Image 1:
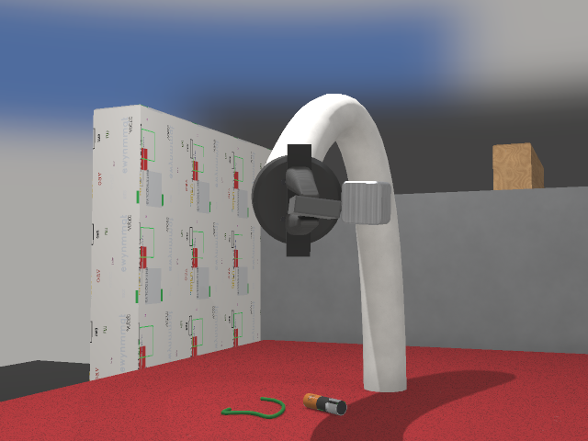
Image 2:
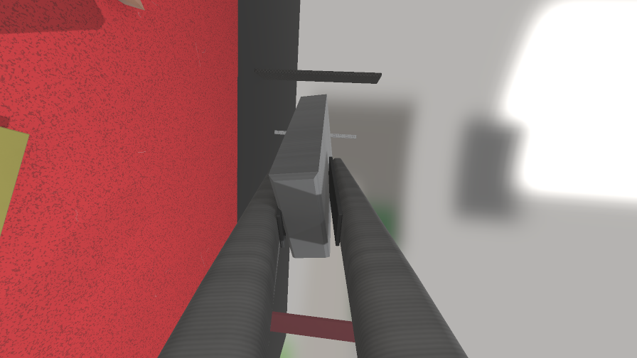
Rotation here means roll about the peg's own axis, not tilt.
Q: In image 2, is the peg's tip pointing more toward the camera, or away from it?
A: Away

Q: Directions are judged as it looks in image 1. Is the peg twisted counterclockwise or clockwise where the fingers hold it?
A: Clockwise
